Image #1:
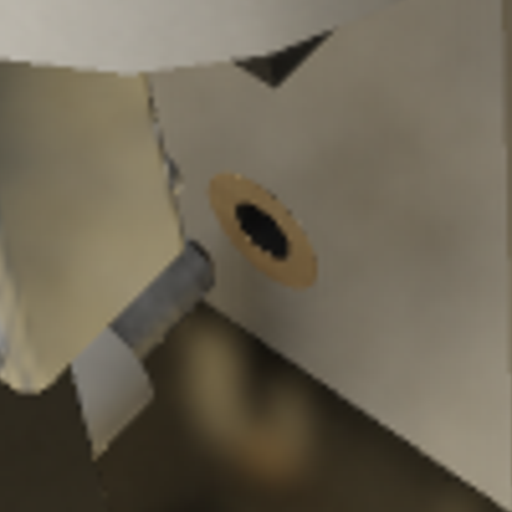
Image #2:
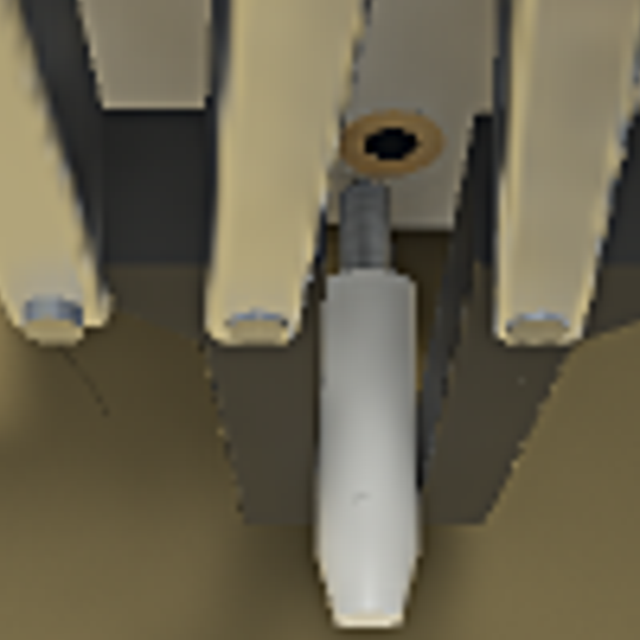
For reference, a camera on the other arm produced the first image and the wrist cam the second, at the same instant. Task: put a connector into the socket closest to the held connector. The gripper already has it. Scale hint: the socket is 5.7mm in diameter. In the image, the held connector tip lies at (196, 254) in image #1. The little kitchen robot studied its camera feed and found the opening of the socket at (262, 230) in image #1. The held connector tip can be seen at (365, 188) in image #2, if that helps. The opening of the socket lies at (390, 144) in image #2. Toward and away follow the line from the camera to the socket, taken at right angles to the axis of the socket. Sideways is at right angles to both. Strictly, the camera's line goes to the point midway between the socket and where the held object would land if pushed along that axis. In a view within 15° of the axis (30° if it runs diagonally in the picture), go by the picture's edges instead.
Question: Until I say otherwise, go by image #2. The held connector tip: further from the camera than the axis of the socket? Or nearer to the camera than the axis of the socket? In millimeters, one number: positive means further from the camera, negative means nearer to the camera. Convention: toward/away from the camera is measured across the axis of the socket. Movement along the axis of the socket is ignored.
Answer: +0.1
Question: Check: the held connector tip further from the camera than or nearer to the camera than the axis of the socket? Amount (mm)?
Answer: Further, 0.1 mm
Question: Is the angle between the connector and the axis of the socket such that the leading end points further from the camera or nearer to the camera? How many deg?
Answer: Nearer, 4.8 degrees
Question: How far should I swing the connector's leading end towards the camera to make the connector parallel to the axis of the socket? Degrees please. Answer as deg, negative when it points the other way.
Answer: -4.8
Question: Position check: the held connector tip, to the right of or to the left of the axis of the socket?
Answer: Left
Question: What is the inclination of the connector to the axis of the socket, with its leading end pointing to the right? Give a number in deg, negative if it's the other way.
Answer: +0.6
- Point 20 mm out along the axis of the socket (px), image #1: (86, 395)
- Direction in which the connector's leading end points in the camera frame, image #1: [0.64, -0.60, 0.49]
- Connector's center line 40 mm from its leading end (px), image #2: (367, 566)
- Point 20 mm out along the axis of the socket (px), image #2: (393, 325)
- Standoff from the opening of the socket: 4.7 mm
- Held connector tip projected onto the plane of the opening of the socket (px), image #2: (365, 145)
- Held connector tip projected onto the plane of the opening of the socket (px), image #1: (237, 216)
